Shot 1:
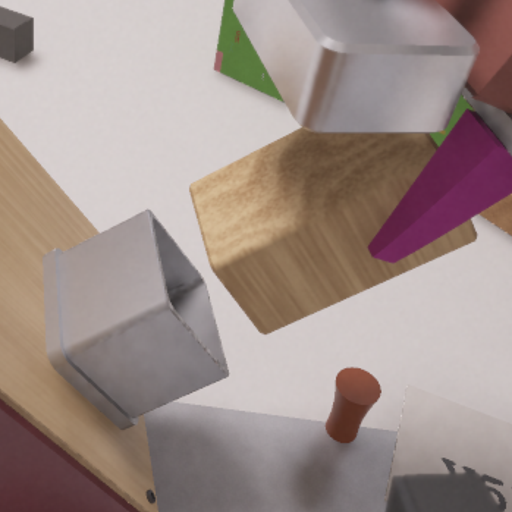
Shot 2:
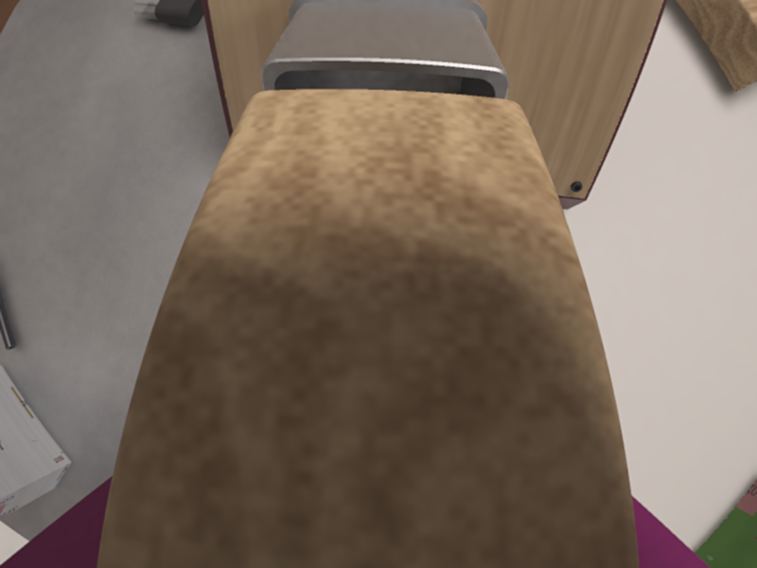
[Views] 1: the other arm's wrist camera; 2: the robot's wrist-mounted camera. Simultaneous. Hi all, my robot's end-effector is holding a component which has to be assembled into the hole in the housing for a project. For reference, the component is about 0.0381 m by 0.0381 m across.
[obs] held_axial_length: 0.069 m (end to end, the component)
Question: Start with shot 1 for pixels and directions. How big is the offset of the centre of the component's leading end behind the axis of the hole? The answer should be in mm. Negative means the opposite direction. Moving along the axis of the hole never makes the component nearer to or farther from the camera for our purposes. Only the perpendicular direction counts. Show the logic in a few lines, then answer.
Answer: Shot 1: leading end at (224, 259), hole at (188, 290)
Shot 2: leading end at (383, 192), hole at (381, 160)
Let g be the gap along the axis, d the offset away from shot 1's camera, and s the offset downward in shot 1
s ≈ -3.9 mm
In shot 1 it looks 14.1 mm out along the axis: 0.97 g + 0.23 d = 14.1
In shot 2 it looks 0.4 mm across the axis (right is positive): 0.69 d - 0.73 s = 0.4
Solving: g = 15.4 mm, d = -3.5 mm
Final answer: -3.5
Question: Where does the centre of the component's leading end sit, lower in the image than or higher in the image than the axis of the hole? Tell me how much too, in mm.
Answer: higher, 3.9 mm
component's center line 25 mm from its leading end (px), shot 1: (298, 224)
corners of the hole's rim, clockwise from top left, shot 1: (151, 213), (203, 280), (227, 370), (169, 303)
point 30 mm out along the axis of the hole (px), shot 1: (274, 250)
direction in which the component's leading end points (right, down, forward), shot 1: [-0.86, 0.46, 0.22]
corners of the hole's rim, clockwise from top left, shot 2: (272, 71), (498, 80), (463, 232), (294, 225)
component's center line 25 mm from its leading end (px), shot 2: (378, 329)
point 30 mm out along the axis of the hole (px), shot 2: (376, 286)
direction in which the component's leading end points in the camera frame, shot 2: [0.03, -0.81, 0.59]
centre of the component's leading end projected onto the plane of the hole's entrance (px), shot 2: (385, 138)
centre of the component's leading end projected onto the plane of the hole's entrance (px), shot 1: (180, 280)
